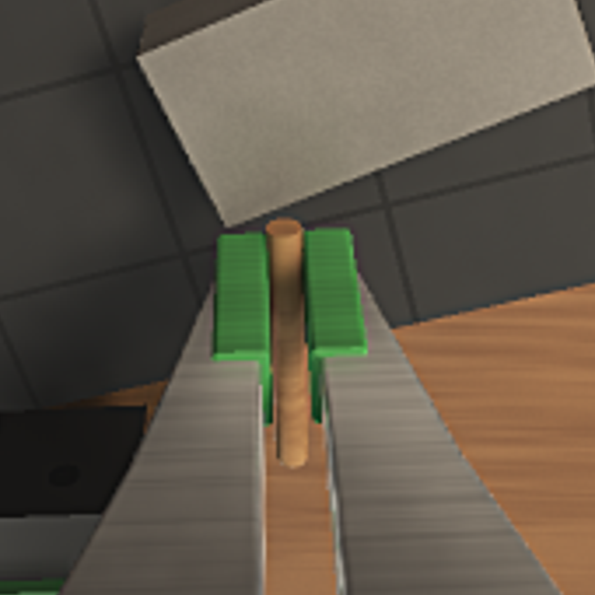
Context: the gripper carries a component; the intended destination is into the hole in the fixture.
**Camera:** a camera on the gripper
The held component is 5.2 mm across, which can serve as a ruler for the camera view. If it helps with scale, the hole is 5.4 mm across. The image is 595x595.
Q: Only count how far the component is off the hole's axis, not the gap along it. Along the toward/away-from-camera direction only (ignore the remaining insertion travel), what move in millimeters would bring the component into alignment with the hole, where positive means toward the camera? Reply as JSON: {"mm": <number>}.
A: {"mm": -7.3}

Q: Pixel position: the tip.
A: (292, 463)

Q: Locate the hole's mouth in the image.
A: (64, 475)

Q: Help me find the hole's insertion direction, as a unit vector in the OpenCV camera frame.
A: [0.06, 0.88, 0.47]

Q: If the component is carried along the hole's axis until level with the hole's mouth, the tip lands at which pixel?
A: (293, 476)

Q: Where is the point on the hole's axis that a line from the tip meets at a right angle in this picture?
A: (62, 463)

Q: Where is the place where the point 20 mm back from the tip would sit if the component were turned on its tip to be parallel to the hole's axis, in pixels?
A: (287, 362)
